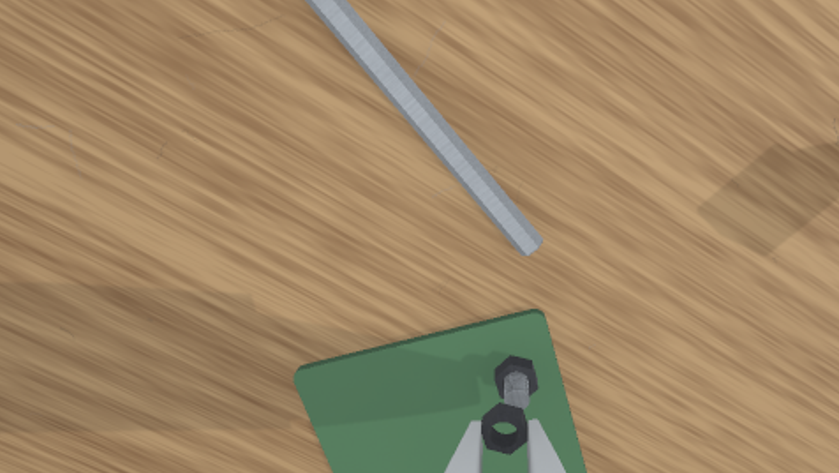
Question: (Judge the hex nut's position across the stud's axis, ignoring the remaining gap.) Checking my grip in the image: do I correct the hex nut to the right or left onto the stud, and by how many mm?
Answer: Right, 3 mm
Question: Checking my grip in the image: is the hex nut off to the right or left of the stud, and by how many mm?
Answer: Left, 3 mm
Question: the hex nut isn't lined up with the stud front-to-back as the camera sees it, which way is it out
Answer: back, away from the camera
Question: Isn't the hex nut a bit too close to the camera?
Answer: No
